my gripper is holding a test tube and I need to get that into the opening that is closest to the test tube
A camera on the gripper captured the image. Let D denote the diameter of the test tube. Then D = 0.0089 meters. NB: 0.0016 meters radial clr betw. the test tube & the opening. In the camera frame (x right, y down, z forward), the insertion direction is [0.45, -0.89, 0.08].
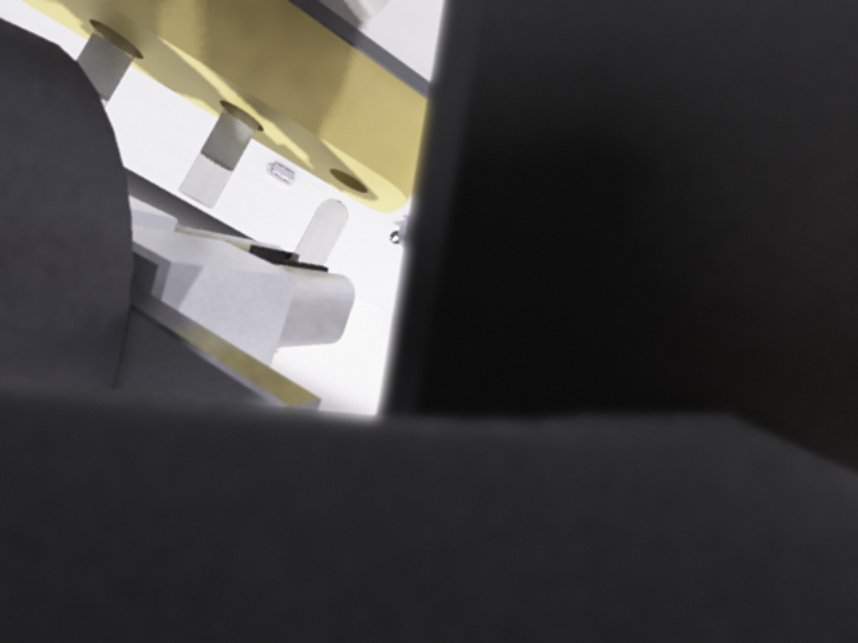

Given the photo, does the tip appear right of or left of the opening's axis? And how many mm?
0 mm
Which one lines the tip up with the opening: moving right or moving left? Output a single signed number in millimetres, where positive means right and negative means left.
0
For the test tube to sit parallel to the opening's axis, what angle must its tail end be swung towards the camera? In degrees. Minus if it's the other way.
0
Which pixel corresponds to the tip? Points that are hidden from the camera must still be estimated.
(339, 201)
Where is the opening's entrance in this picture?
(348, 181)
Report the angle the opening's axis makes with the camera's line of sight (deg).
76°
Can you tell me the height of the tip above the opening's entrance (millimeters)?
6 mm
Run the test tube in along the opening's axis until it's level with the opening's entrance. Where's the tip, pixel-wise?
(349, 182)
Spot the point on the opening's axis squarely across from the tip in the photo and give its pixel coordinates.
(338, 200)
